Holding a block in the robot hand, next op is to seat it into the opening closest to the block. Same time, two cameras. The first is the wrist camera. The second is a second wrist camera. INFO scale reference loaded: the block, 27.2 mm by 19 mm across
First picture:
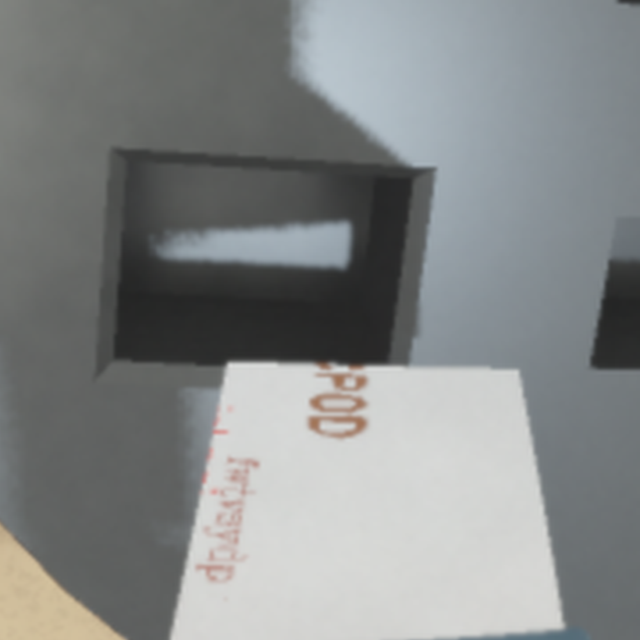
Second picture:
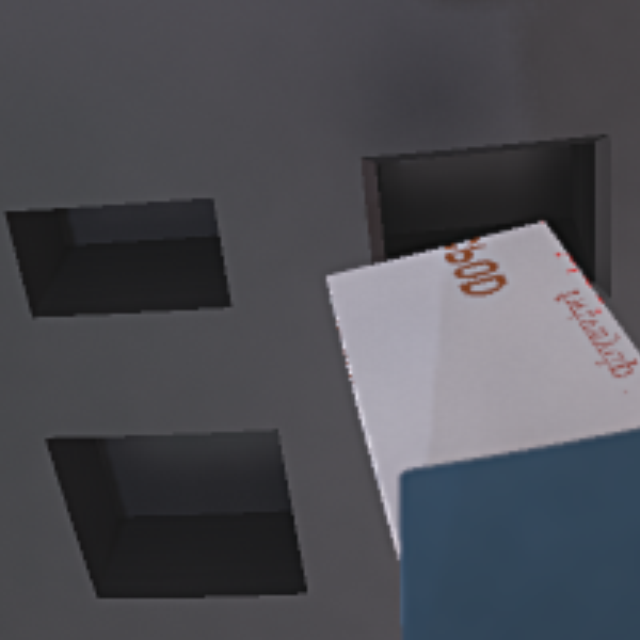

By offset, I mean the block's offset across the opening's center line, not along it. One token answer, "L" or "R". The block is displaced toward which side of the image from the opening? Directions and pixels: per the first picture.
R
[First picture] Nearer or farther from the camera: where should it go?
nearer
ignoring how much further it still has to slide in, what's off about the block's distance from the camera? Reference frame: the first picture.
it's too far
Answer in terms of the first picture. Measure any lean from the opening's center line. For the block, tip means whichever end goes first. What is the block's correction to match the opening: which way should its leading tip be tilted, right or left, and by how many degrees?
Left, 9 degrees
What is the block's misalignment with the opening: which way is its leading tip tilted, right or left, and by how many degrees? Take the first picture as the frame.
Right, 9 degrees
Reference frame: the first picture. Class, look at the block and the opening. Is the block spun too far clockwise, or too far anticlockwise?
anticlockwise
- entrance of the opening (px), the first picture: (263, 277)
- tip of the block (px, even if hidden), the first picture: (369, 451)
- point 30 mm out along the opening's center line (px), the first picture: (292, 394)
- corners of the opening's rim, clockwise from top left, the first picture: (126, 166), (417, 183), (390, 381), (112, 367)
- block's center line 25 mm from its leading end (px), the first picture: (366, 605)
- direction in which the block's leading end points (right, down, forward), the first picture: [0.16, -0.31, 0.94]
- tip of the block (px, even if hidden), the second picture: (448, 313)
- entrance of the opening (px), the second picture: (491, 231)
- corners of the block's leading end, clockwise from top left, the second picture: (331, 277), (538, 224), (556, 345), (359, 397)
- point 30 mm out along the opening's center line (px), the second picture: (514, 345)
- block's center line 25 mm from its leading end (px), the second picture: (498, 425)
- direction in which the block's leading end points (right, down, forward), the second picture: [-0.15, -0.26, 0.95]
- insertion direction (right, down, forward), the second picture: [0.00, -0.34, 0.94]
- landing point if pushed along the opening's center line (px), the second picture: (434, 202)
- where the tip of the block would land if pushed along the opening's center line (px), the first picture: (328, 328)
